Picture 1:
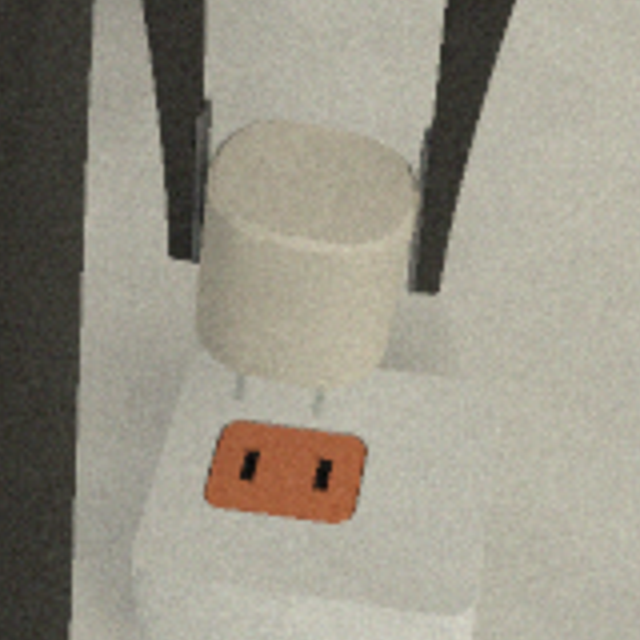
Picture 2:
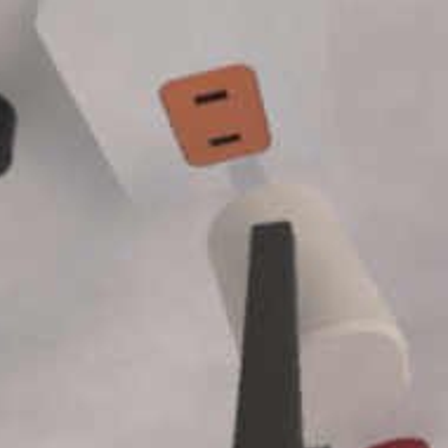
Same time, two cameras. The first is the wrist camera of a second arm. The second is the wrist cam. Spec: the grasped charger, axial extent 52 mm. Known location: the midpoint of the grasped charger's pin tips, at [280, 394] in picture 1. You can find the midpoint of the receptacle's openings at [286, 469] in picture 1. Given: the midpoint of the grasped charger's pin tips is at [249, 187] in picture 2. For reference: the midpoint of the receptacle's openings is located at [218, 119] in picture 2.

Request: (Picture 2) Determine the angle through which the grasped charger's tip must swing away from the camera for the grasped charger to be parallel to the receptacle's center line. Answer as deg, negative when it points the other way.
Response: -8.2

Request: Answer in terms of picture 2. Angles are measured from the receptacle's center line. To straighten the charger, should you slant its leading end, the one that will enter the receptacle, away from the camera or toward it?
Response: toward
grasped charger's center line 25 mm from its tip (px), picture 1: [295, 299]
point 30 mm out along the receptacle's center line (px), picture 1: [285, 343]
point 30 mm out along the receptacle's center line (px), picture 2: [234, 219]
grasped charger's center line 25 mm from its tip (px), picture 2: [284, 270]
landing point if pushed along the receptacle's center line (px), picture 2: [236, 116]
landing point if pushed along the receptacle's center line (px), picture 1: [280, 487]

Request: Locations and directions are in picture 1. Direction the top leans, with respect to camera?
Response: Toward the camera.

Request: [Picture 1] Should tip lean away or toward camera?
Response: toward
